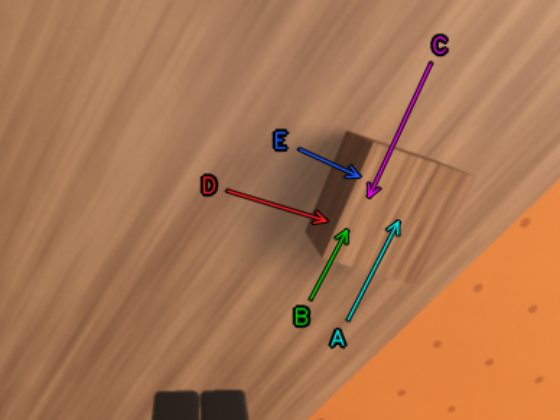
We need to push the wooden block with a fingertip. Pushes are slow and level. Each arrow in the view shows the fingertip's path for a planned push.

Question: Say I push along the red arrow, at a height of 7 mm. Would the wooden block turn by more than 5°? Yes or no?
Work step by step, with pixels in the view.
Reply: The push goes from [227, 190] to [325, 220].
In the view, it goes mostly right.
The center of mass is at [381, 207]. Projected to the push's height, it's at [372, 201].
The push's line passes below the center of mass.
Pushing right, below the center of mass, turns it counterclockwise.
Answer: Yes
